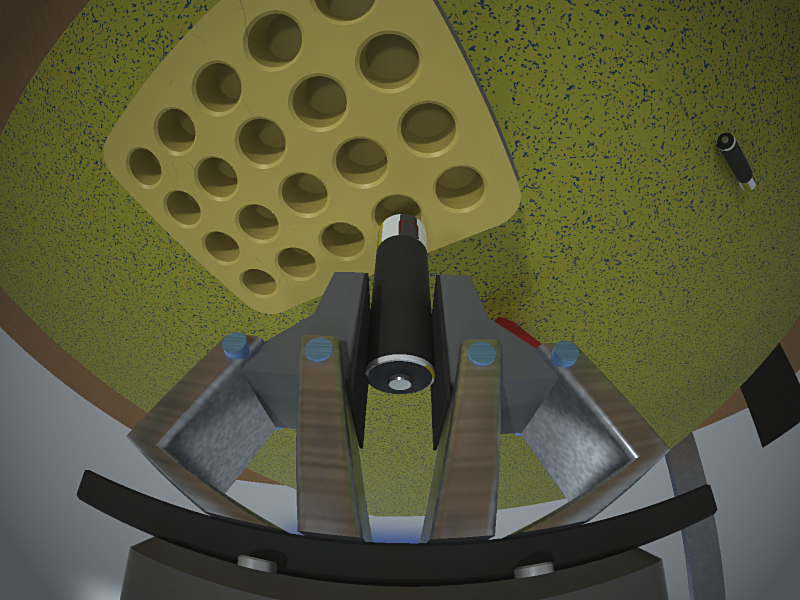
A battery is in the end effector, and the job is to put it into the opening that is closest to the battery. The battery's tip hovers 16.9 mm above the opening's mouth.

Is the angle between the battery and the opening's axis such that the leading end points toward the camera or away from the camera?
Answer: Away

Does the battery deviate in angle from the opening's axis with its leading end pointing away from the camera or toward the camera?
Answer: Away

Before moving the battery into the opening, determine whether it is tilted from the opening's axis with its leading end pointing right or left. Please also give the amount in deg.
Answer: 0 degrees

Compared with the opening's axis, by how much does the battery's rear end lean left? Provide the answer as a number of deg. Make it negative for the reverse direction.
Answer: 0

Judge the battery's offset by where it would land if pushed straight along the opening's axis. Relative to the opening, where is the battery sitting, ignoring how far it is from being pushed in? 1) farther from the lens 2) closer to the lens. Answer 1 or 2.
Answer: 2

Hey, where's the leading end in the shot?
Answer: (402, 233)

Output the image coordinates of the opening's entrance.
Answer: (397, 217)

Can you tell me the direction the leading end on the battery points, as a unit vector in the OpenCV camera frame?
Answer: [0.00, -0.70, 0.71]

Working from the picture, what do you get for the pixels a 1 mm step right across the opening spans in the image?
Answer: 2.8

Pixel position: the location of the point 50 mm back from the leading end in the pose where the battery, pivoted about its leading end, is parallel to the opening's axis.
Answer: (397, 383)

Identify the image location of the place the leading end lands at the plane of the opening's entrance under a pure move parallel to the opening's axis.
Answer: (403, 203)
